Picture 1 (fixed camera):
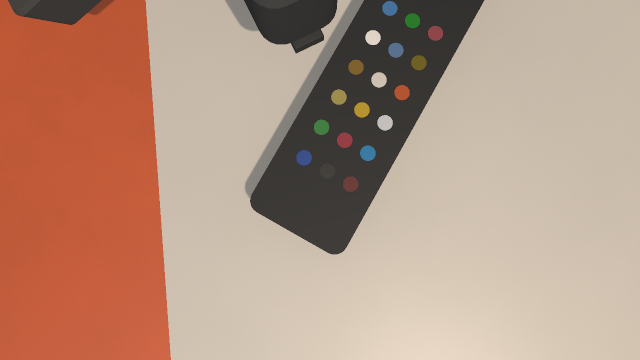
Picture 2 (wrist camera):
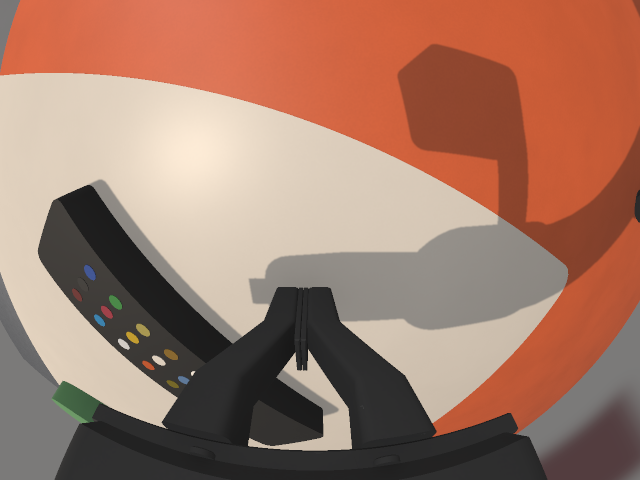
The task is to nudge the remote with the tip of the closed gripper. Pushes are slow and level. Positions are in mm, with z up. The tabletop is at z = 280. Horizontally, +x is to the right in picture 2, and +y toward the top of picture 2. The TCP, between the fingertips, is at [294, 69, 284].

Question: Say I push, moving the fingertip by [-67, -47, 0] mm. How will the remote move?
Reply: It slides, and turns clockwise by about 20° (seen from above).
